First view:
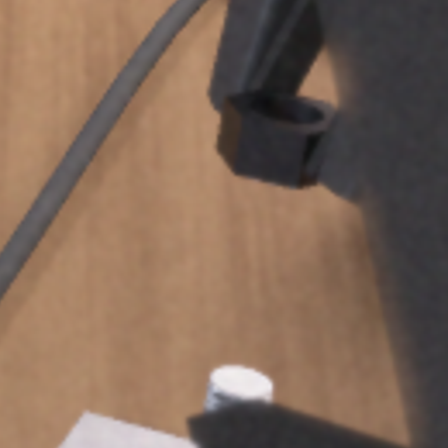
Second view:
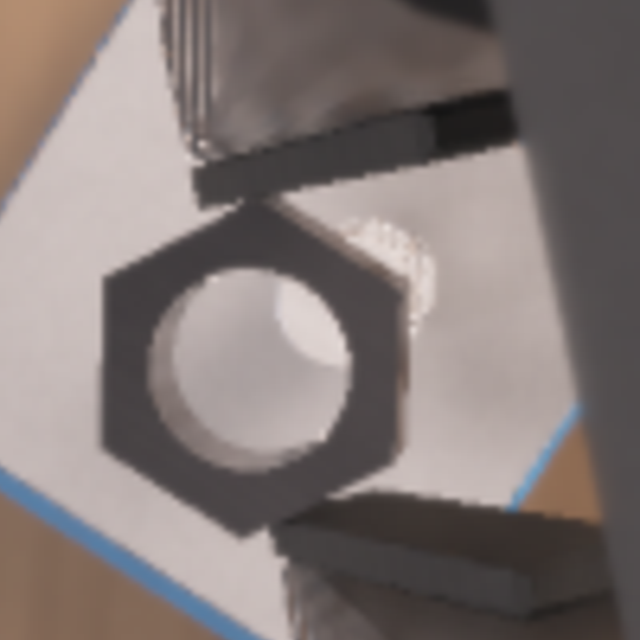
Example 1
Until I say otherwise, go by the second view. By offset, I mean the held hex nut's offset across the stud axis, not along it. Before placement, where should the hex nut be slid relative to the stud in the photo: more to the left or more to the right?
It should be slid more to the right.

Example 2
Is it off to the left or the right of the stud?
left
